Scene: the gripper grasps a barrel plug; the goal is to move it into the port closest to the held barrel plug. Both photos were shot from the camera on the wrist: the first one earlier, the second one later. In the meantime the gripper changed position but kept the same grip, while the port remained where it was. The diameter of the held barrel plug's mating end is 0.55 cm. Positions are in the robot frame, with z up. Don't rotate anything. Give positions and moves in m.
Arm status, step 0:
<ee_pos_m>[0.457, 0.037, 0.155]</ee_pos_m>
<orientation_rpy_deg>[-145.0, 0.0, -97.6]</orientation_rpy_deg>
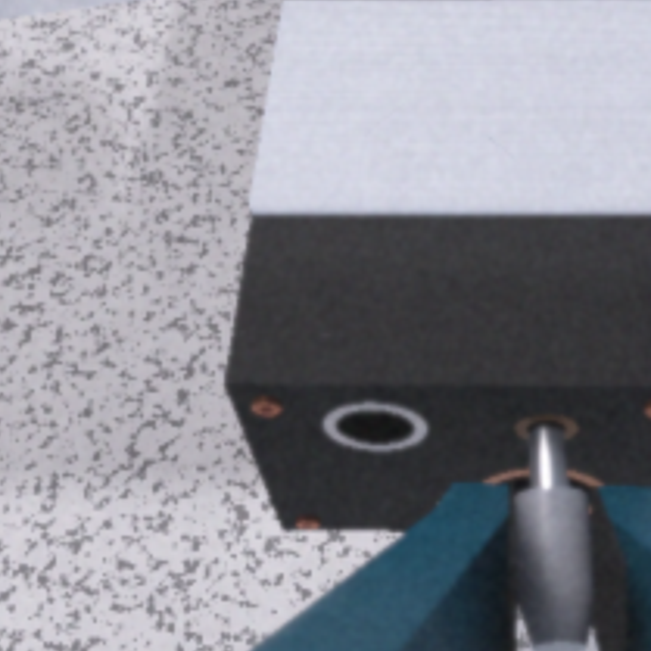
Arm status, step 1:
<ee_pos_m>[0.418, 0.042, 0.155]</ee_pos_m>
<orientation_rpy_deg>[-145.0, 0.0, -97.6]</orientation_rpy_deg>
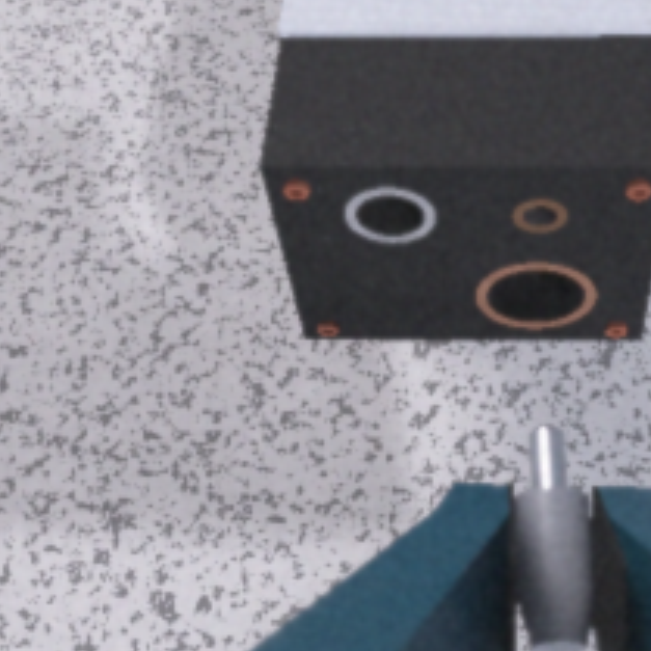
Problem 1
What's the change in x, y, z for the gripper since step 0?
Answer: [-0.039, 0.005, 0.000]
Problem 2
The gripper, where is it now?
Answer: [0.418, 0.042, 0.155]
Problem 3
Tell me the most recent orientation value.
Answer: [-145.0, 0.0, -97.6]
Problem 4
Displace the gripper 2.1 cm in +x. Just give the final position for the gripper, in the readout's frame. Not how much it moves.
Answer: [0.439, 0.042, 0.155]
